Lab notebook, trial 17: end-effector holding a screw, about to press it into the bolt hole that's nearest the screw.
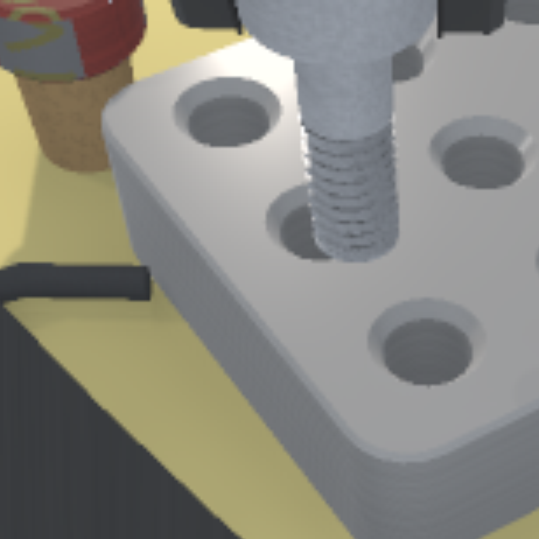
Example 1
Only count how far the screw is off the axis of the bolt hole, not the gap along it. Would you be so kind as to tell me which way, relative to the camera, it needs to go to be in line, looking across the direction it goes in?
Toward the camera
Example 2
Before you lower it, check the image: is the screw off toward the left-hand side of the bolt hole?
Yes
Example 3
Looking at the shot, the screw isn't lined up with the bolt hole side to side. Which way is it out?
Left
